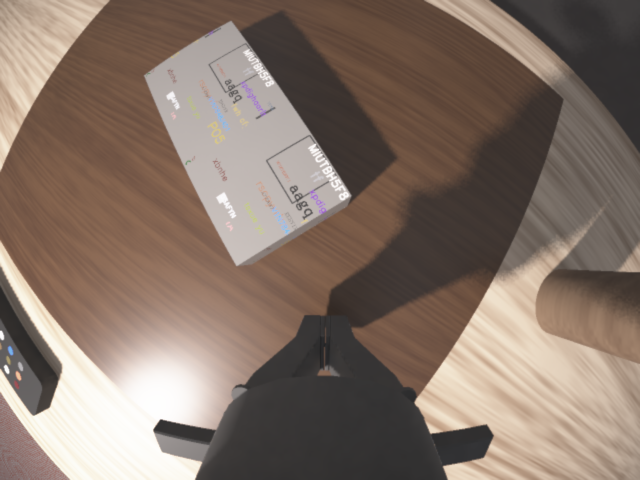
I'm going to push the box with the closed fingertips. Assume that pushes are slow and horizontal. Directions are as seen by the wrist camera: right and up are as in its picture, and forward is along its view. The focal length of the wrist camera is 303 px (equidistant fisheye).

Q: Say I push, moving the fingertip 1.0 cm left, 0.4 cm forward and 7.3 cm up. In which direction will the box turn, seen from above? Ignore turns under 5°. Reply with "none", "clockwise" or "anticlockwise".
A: anticlockwise
